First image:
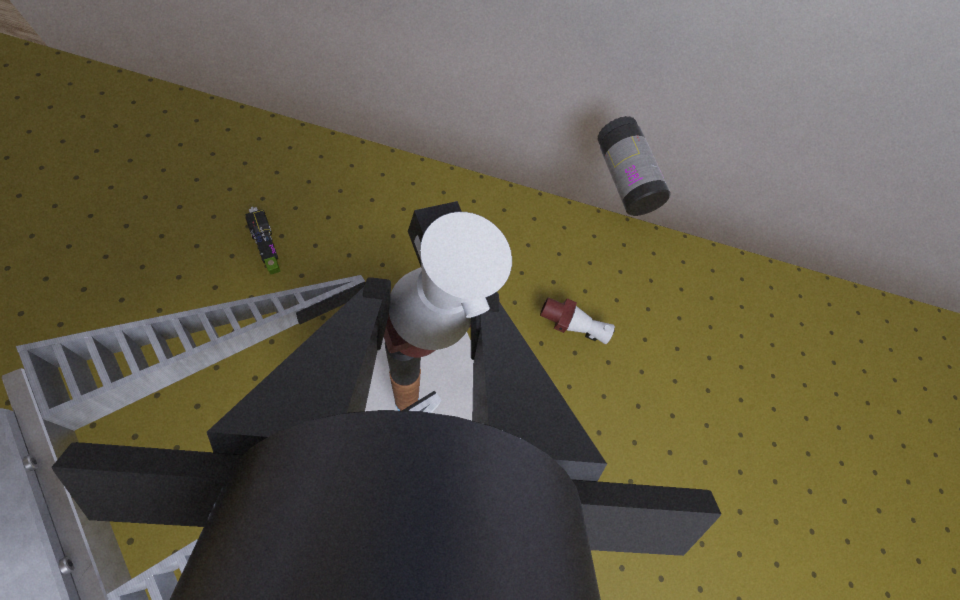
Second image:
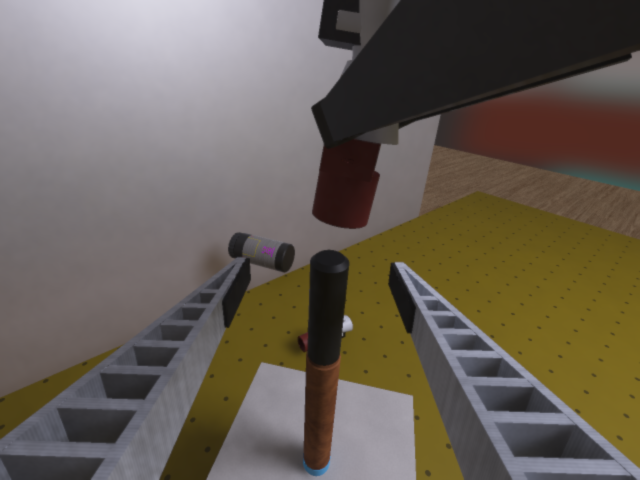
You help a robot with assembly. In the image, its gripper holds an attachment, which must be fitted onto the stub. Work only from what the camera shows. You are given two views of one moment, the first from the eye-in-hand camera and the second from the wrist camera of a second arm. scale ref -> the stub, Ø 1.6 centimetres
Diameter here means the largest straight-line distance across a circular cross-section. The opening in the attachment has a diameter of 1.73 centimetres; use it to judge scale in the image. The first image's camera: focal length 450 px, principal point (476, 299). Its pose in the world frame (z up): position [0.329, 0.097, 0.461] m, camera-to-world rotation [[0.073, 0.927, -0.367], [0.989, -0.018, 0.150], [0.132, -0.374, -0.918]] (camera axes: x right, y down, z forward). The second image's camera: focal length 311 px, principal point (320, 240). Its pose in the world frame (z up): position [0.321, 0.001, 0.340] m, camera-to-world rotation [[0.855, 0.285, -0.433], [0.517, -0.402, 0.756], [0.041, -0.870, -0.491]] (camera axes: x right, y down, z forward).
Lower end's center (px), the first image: (416, 330)
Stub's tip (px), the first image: (403, 341)
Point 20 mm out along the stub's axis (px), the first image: (402, 326)
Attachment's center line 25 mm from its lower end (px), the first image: (428, 312)
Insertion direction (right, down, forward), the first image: [-0.13, 0.37, 0.92]
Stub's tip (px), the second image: (330, 257)
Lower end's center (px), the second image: (339, 217)
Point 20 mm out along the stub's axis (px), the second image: (333, 211)
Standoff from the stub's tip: 15.6 mm
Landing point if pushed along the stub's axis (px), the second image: (336, 251)
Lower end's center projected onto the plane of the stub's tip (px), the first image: (416, 341)
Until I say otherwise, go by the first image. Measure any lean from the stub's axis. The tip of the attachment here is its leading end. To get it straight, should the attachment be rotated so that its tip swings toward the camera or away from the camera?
Toward the camera
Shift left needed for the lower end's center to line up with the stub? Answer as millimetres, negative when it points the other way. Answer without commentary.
5.5
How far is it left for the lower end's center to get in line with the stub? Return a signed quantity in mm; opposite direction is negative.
5.5
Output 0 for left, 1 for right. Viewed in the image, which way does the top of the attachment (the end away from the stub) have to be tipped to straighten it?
0
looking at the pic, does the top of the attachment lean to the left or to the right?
right
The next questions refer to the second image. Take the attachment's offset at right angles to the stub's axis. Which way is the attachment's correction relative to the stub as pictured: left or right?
Left
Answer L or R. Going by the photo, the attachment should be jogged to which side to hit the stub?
L
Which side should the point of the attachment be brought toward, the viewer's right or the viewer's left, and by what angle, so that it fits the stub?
The viewer's right, 8°
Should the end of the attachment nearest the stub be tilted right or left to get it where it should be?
right
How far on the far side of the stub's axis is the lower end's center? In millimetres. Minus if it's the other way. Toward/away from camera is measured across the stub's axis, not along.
4.9
